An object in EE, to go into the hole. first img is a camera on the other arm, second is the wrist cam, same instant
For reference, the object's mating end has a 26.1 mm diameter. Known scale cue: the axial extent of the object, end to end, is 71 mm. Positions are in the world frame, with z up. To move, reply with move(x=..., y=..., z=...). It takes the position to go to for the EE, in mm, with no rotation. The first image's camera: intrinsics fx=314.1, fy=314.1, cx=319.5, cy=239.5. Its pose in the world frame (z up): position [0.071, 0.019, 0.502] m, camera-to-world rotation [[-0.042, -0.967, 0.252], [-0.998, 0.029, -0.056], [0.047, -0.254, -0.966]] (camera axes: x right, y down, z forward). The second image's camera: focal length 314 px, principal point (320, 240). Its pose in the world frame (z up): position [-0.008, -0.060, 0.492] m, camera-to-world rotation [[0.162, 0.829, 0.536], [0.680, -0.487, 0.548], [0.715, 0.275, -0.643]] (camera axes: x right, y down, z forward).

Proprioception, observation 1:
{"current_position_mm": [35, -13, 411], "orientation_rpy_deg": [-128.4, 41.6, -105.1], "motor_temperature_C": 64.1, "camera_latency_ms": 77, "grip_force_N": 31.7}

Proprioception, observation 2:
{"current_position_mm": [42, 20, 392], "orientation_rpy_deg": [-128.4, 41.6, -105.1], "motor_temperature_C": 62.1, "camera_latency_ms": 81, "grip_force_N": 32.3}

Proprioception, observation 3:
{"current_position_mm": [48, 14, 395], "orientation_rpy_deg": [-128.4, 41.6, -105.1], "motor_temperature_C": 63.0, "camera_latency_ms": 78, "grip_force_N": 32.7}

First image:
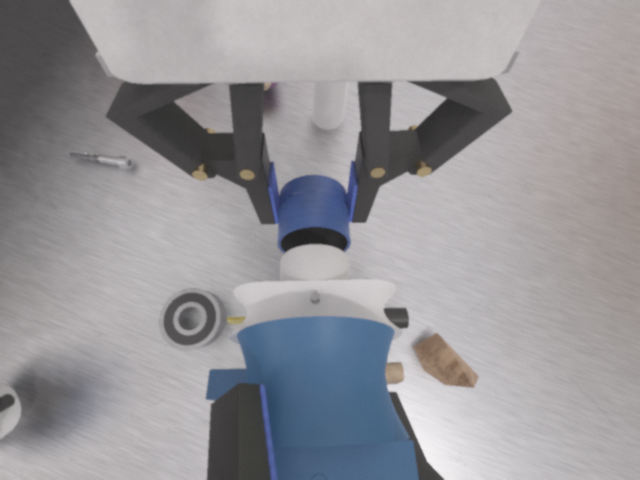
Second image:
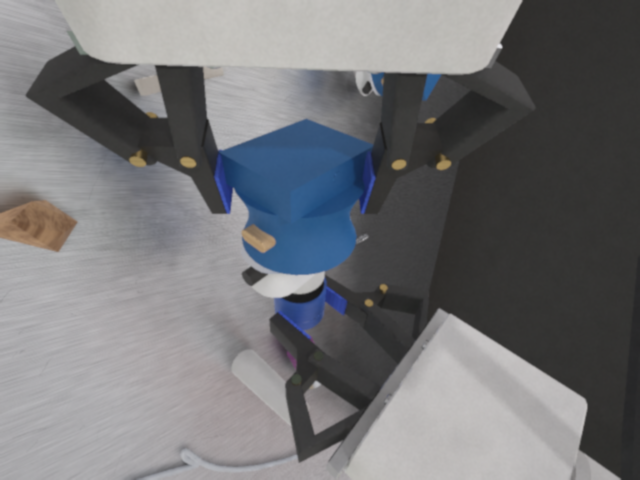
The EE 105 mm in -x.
move(x=-57, y=14, z=395)

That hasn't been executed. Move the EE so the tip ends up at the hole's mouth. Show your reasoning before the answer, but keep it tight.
Now at [48, 14, 395]
Move by [6, 0, -2]
x: 48 + 6 = 54
y: 14 + 0 = 14
z: 395 - 2 = 393
=> move(x=54, y=14, z=393)
